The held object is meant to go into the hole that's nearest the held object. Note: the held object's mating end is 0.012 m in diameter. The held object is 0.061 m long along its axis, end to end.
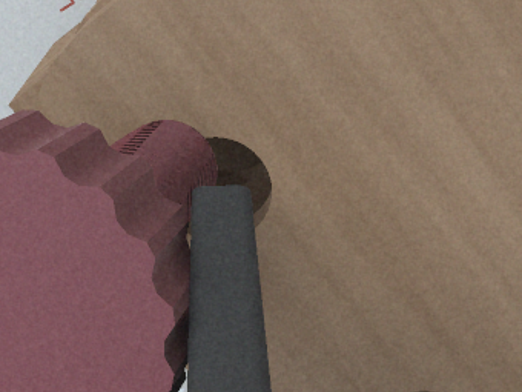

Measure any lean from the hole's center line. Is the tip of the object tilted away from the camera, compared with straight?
Yes

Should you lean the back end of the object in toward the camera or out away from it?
away

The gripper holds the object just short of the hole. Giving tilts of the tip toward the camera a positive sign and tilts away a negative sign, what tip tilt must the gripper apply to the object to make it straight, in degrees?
+6°

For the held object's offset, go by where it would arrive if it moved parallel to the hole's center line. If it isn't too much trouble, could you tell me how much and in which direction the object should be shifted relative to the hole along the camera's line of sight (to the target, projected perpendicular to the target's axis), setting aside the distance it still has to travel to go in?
1.5 mm away from the camera

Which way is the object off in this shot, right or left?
It's off to the left.

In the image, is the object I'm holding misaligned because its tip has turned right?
Yes

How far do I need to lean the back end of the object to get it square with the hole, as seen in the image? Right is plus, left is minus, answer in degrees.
8°
